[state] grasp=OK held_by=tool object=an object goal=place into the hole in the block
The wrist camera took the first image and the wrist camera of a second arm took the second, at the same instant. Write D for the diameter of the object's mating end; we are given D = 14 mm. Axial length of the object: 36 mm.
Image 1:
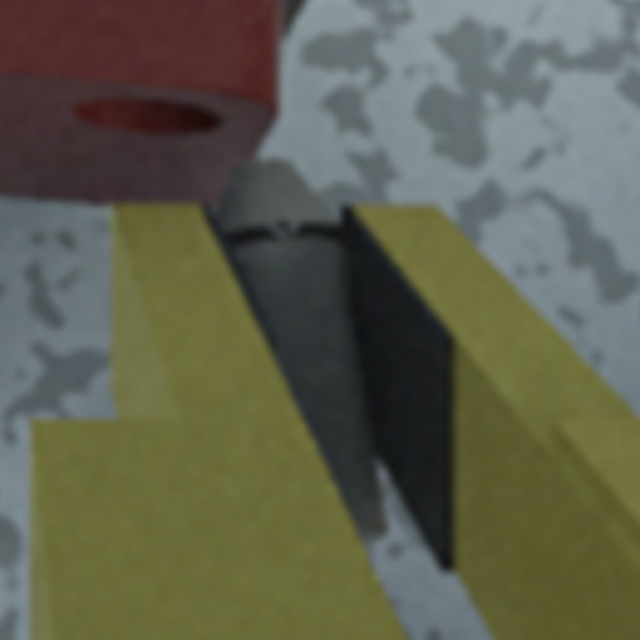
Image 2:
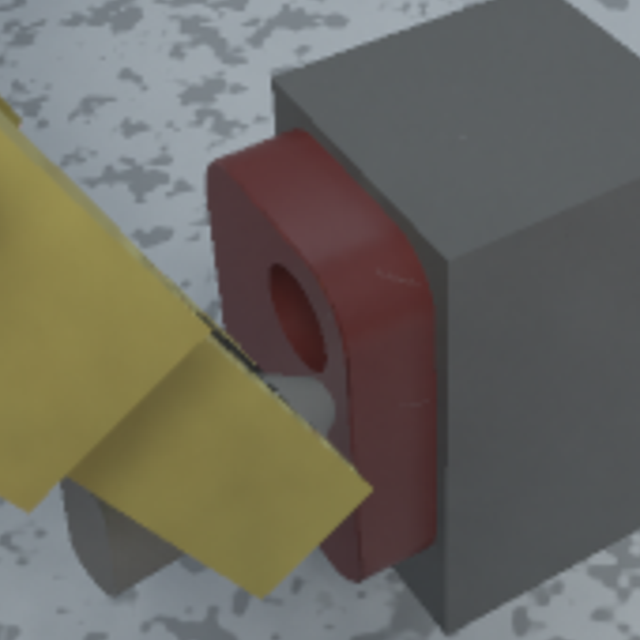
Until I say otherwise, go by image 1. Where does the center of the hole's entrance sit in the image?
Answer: x=148, y=116
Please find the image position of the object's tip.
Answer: x=261, y=167
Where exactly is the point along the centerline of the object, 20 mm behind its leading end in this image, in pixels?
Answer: x=293, y=367
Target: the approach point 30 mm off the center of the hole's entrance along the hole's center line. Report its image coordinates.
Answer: x=134, y=423
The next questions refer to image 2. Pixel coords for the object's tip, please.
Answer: x=319, y=399
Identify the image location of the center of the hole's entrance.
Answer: x=297, y=318
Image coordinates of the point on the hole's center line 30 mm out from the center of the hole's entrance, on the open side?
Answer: x=94, y=407
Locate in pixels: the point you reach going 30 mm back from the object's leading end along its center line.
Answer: x=128, y=509
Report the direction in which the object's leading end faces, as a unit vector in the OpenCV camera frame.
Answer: [0.72, -0.41, 0.56]
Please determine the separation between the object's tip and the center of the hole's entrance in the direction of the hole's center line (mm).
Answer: 3.7 mm
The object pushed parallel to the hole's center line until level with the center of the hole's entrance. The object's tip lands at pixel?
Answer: x=344, y=388
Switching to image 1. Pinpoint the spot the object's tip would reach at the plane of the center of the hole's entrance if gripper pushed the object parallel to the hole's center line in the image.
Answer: x=261, y=132
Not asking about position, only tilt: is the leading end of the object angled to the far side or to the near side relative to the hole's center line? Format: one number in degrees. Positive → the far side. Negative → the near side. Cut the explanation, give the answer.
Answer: 3
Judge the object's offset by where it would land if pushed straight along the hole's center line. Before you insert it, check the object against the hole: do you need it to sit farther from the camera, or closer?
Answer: Closer
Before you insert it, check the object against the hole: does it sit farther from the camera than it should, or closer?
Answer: Farther
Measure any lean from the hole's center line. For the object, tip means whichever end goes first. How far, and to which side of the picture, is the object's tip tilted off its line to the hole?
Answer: 10° to the left
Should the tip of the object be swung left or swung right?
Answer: It should be swung right.
